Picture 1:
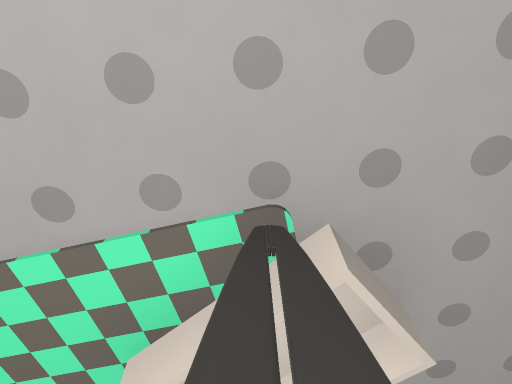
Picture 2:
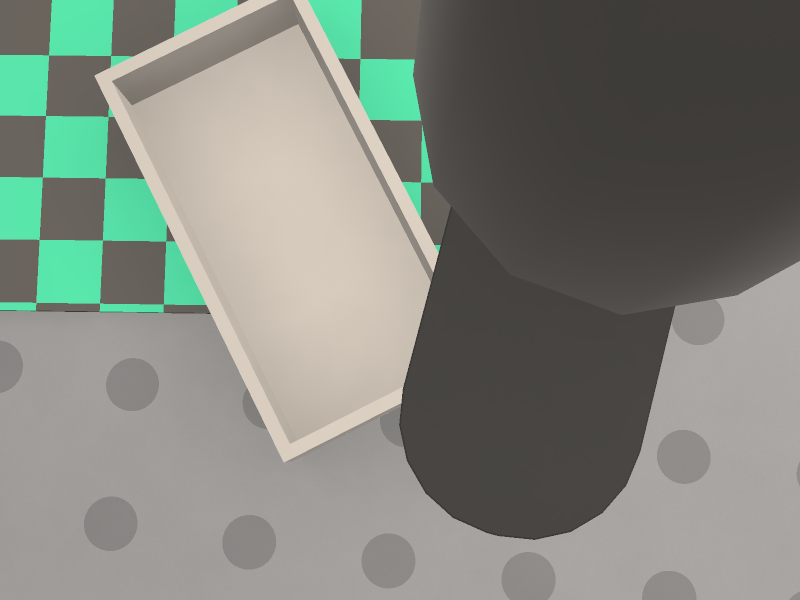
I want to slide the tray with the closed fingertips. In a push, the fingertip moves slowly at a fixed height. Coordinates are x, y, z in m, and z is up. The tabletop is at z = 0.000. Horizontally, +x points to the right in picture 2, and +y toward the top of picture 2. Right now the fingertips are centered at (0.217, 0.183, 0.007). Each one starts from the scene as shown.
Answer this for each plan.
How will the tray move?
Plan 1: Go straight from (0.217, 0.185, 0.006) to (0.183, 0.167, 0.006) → It slides, and turns clockwise by about 15° (seen from above).
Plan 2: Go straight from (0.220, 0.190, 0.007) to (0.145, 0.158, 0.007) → It slides, and turns clockwise by about 40° (seen from above).
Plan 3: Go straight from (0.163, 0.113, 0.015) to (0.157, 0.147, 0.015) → It slides along with almost no turn.
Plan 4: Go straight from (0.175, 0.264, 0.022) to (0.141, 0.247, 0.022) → It slides, and turns counterclockwise by about 15° (seen from above).
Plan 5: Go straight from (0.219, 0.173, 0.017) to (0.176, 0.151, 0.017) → It slides, and turns clockwise by about 25° (seen from above).
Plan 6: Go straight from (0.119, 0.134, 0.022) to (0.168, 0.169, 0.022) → It slides, and turns counterclockwise by about 30° (seen from above).
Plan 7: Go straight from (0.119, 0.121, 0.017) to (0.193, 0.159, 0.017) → It slides, and turns counterclockwise by about 40° (seen from above).
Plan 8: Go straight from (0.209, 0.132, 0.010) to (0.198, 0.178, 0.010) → It slides, and turns counterclockwise by about 15° (seen from above).
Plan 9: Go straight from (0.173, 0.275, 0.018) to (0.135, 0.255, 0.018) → It slides, and turns counterclockwise by about 20° (seen from above).
